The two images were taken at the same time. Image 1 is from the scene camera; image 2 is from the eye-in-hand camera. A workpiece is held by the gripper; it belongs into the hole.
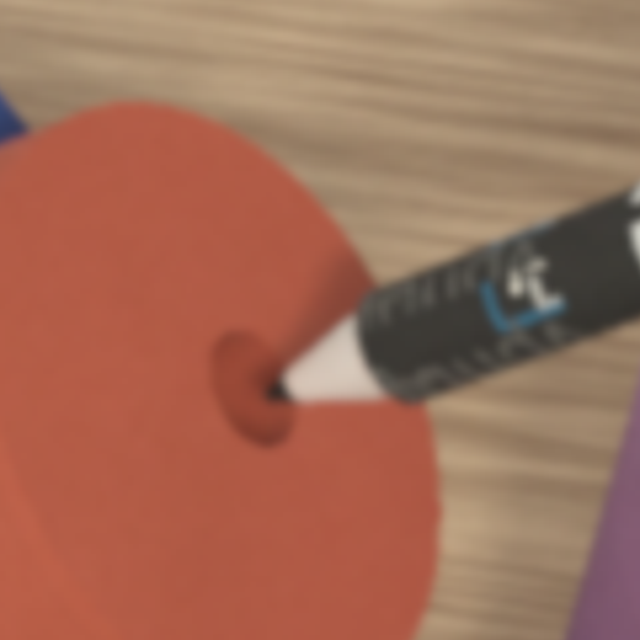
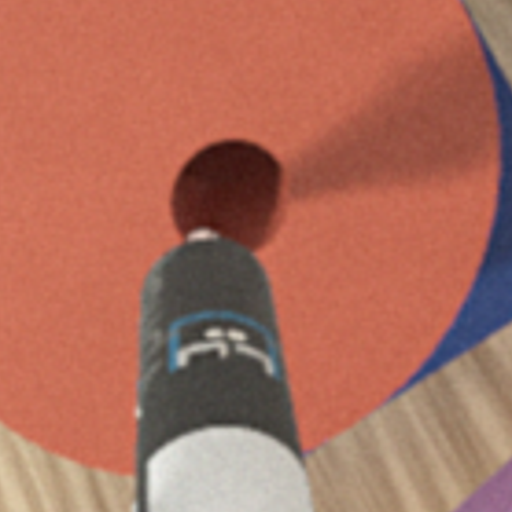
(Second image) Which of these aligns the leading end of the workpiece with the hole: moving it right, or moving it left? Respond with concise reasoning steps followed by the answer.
Leading end at x=200, y=234, hole at x=230, y=201
Gap along the axis ≈ 5.4 mm
Pushed straight in, it lands at x=199, y=221
Its miss has a component of 32.3 px left
Scale that way ≈ 6.78 px/mm
Offset = 32.3 / 6.78 = 4.8 mm
Answer: Right
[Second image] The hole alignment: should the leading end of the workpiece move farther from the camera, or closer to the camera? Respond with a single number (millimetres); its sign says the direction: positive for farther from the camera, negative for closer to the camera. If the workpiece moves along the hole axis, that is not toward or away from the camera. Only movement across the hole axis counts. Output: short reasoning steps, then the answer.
The second image: leading end at x=200, y=234, hole at x=230, y=201
The first image: leading end at x=266, y=396, hole at x=253, y=388
Let g be the gap along the axis, d the offset away from the second image's camera, and s the offset to the right in the second image
s ≈ -4.8 mm
In the second image it looks 3.7 mm out along the axis: 0.33 g + 0.94 d + 0.04 s = 3.7
In the first image it looks 1.2 mm out along the axis: 0.79 g - 0.05 d + 0.61 s = 1.2
Solving: g = 5.4 mm, d = 2.3 mm
Answer: -2.3
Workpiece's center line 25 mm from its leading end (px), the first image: x=403, y=343
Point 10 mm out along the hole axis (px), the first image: x=306, y=367
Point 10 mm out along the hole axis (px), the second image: x=233, y=226
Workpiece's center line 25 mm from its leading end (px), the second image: x=206, y=306
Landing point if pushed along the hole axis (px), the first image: x=238, y=407
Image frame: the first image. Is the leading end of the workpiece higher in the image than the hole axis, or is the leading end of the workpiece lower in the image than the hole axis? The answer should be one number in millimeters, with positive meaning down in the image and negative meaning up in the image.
1.8
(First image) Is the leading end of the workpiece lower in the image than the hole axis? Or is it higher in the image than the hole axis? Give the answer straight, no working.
Lower
